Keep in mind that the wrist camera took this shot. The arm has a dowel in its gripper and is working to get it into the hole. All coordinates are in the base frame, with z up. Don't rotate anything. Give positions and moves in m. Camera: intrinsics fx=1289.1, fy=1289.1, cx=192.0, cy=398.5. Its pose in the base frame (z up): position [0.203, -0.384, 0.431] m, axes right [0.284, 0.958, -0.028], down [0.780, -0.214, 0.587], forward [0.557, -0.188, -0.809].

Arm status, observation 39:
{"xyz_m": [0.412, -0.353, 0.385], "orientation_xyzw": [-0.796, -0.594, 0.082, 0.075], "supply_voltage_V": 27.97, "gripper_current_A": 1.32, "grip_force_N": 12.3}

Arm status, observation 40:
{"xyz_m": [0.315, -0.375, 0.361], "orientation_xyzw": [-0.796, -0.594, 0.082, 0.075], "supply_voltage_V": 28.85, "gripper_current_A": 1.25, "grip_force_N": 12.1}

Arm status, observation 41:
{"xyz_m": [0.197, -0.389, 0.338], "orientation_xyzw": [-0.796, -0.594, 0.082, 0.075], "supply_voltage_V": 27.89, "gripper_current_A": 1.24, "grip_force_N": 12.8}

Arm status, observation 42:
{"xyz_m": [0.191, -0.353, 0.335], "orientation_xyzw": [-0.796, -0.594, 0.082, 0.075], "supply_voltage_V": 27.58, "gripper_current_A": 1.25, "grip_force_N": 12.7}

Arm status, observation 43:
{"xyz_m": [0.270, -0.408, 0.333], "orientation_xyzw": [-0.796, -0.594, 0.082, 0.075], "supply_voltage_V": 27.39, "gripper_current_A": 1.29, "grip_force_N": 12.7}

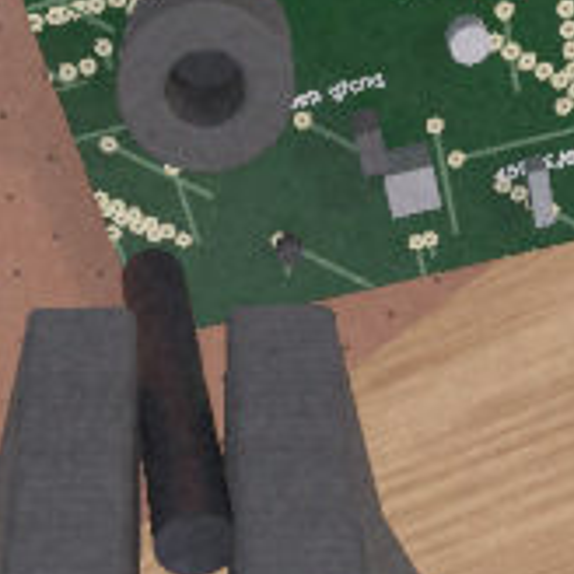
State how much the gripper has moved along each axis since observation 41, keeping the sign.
[0.073, -0.019, -0.005]

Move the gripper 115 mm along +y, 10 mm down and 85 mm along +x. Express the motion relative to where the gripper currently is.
[0.085, 0.115, -0.010]

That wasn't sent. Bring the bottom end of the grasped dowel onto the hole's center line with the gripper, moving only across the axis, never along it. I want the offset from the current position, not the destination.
[-0.013, 0.009, 0.000]
